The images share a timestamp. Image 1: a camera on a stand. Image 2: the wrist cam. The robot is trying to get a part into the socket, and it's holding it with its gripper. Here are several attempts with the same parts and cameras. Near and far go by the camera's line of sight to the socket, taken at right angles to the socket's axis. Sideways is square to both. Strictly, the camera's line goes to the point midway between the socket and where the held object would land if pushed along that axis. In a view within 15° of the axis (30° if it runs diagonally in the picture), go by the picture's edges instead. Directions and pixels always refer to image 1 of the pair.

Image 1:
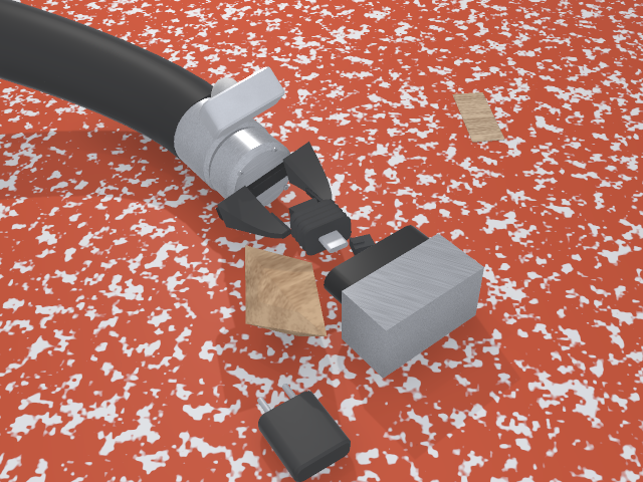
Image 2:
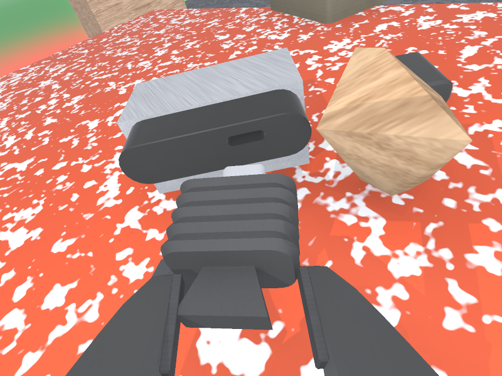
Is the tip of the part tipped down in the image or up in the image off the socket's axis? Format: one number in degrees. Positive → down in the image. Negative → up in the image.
6

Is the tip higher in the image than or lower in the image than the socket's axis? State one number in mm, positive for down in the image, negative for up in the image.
-1.3

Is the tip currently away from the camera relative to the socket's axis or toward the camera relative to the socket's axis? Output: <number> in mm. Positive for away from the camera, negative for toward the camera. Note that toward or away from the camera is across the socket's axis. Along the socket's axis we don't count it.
1.6
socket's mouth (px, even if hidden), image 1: [354, 263]
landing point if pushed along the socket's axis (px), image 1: [356, 262]

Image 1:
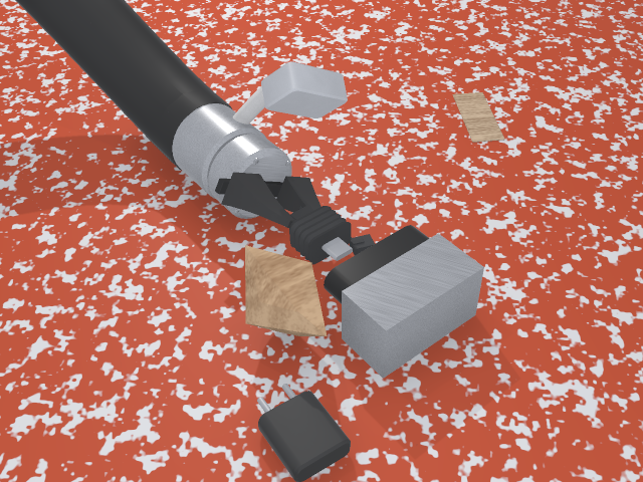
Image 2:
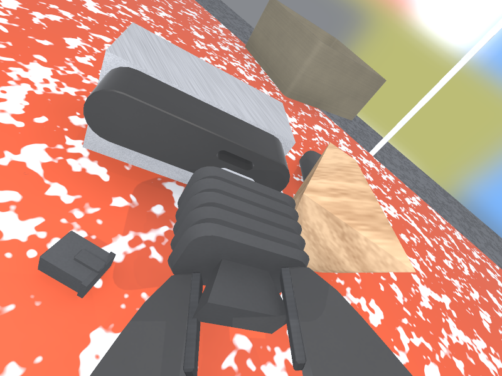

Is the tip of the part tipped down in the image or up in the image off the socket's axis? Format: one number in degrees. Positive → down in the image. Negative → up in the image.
0

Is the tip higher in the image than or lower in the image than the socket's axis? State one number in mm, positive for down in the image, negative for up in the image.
0.0

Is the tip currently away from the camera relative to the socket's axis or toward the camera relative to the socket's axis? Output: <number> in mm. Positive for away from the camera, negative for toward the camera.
0.0
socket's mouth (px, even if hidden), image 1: [354, 263]
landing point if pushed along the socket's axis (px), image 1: [354, 263]

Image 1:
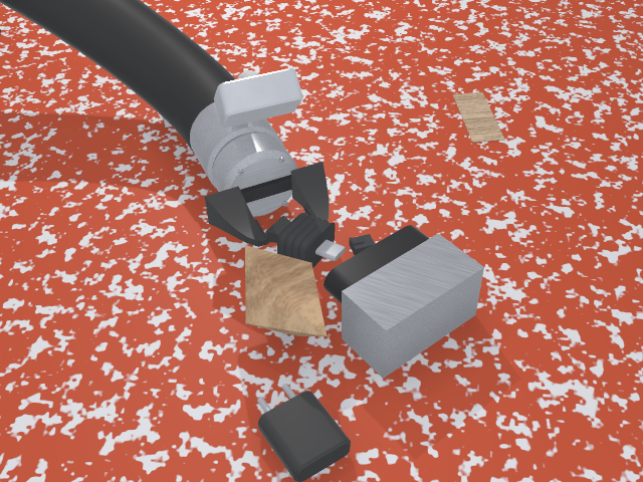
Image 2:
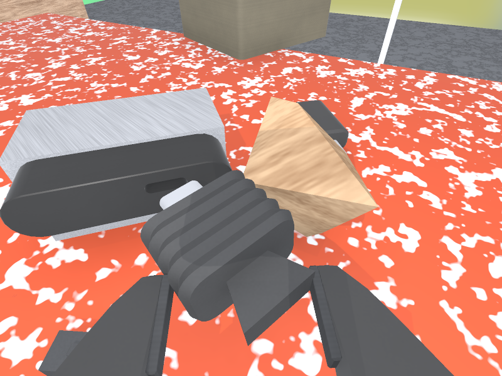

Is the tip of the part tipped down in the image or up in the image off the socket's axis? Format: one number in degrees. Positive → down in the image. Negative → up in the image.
-18

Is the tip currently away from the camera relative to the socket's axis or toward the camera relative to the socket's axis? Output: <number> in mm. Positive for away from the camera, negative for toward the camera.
-5.7
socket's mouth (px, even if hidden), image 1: [354, 263]
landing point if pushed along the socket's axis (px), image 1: [349, 262]

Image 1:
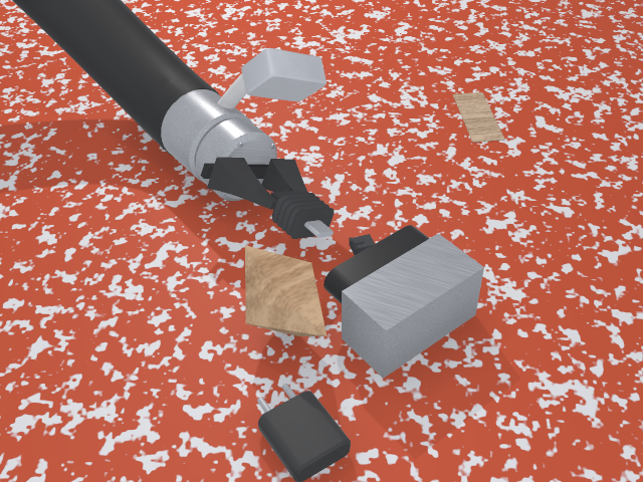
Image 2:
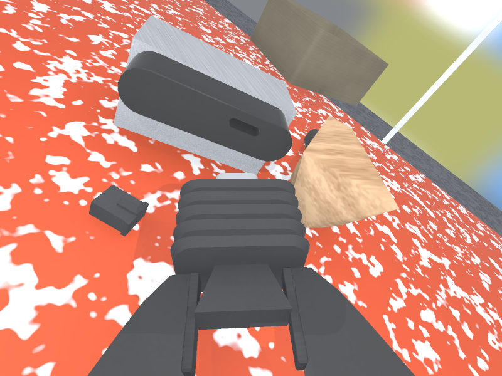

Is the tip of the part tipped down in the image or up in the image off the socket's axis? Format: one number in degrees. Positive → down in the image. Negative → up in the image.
0

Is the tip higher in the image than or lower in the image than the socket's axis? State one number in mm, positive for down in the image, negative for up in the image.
-2.6

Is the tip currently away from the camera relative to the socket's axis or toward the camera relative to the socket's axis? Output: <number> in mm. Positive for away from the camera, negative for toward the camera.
4.1
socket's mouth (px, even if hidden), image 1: [354, 263]
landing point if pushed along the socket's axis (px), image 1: [358, 262]
